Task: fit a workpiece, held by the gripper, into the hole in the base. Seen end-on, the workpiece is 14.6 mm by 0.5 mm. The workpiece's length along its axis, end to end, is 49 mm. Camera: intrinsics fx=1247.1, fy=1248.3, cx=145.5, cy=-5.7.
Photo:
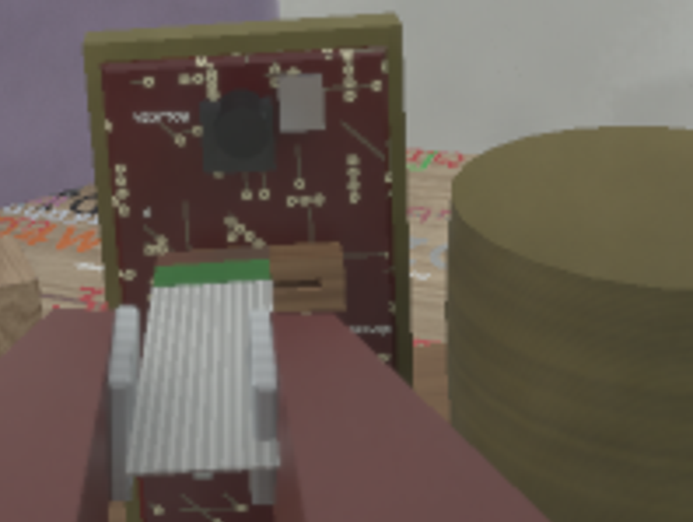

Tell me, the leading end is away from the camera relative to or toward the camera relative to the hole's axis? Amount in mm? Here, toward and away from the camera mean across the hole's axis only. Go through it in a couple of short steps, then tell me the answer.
Leading end at (213, 251), hole at (266, 287)
Gap along the axis ≈ 11.6 mm
Pushed straight in, it lands at (212, 215)
Its miss has a component of 73.5 px toward the camera
Scale that way ≈ 6.55 px/mm
Offset = 73.5 / 6.55 = 11.2 mm
Answer: 11.2 mm toward
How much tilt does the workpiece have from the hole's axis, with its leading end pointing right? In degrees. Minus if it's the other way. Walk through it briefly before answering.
Leading end at (213, 251)
30 mm back along its center line: (207, 367)
If it were straight, that would be at (213, 371)
The difference has a component of 5.6 px left
At about 9.26 px/mm, that's 5.6 / 9.26 = 0.6 mm
Its back end leans asin(0.6 / 30) = 1° that way, so its leading end points right
Answer: 1
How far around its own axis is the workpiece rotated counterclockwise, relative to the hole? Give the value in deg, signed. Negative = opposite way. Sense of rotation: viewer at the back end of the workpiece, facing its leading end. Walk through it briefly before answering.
Across its leading end, its midline runs from (158, 255) to (267, 247)
Matched to the hole, that would run from (158, 253) to (267, 249)
So it's rolled about 2° counterclockwise
Answer: 2
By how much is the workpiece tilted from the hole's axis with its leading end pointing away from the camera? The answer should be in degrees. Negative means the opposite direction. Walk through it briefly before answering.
If it were straight, the workpiece would be seen about 25° from end-on
It's seen about 24° from end-on
Its back end leans 25 - 24 = 1° toward the camera, so its leading end points away from the camera
Answer: 1
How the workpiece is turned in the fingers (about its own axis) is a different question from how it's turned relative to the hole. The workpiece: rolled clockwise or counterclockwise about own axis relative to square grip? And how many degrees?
6 degrees counterclockwise
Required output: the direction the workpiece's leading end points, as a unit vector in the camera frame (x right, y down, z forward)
[0.07, -0.22, 0.97]
